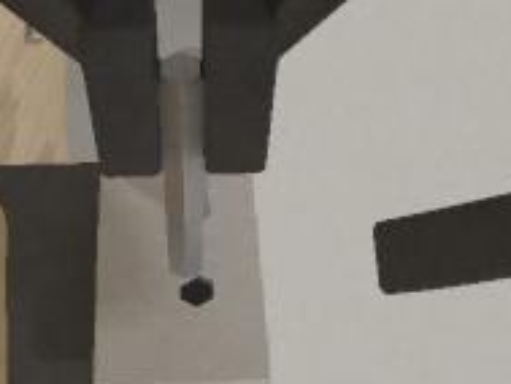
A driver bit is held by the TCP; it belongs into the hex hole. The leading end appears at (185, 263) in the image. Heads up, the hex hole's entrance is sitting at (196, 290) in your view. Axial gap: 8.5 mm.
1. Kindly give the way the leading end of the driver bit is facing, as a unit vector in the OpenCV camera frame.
[0.00, 0.62, 0.78]

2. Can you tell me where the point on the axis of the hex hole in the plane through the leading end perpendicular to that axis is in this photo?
(196, 268)

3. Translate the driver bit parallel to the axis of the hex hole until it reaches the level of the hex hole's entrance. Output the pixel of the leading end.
(186, 285)

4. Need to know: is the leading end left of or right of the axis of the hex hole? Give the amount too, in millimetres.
1.9 mm left

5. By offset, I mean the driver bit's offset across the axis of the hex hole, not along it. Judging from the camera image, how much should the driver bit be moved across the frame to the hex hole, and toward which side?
1.9 mm toward the right

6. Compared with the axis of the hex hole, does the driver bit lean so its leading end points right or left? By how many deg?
0°

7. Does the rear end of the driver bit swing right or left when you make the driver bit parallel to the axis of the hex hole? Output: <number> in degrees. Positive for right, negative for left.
0

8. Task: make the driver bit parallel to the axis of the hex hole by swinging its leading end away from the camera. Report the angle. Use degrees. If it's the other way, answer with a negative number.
0

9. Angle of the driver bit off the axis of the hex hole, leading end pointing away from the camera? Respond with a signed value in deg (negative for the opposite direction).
0

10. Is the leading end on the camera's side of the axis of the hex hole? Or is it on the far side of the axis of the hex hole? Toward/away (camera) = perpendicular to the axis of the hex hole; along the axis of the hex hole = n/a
Far side

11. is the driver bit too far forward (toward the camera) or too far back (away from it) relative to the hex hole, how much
too far back, 1.1 mm

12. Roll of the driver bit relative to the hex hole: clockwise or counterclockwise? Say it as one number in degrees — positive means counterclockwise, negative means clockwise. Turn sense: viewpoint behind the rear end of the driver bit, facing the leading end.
0
